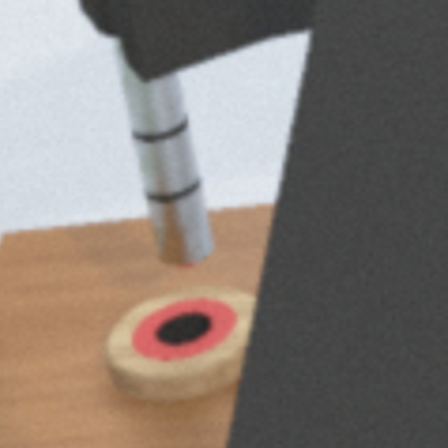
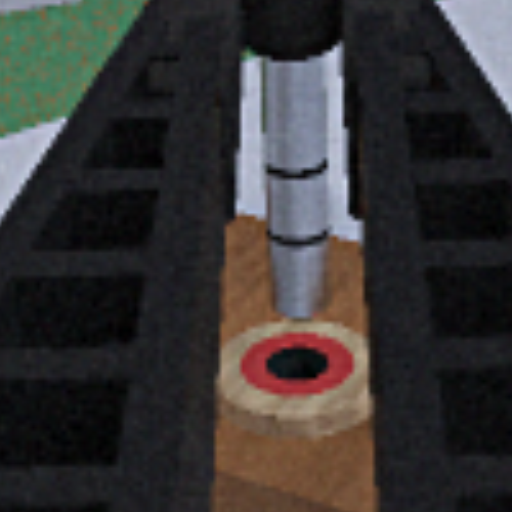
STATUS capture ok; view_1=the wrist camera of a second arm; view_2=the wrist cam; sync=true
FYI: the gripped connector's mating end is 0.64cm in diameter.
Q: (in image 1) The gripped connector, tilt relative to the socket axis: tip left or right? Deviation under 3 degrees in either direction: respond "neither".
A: neither
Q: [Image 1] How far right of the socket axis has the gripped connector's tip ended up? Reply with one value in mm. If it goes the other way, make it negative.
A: 2.0
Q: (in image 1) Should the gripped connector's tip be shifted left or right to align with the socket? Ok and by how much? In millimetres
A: 2.0 mm left
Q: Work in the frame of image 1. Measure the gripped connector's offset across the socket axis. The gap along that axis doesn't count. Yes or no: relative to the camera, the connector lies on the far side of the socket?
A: Yes
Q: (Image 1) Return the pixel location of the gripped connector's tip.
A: [188, 257]
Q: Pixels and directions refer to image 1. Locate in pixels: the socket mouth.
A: [184, 328]
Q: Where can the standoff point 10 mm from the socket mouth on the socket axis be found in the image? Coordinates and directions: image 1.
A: [167, 251]
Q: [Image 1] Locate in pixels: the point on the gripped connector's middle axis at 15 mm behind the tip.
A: [163, 139]
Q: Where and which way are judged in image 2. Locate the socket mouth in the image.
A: [297, 364]
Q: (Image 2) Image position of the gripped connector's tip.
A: [300, 308]
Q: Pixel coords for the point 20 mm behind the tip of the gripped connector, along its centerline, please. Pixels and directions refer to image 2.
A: [294, 132]
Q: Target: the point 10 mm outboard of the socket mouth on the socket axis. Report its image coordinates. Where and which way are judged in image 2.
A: [294, 281]
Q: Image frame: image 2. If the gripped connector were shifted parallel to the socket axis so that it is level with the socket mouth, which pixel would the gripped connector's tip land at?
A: [303, 375]
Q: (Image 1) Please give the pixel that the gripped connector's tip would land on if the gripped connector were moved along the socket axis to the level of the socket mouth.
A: [201, 319]
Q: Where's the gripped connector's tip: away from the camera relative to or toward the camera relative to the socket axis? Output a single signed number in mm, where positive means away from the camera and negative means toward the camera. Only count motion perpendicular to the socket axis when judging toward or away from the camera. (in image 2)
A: -2.2
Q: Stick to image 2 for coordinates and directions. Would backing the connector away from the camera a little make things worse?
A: No
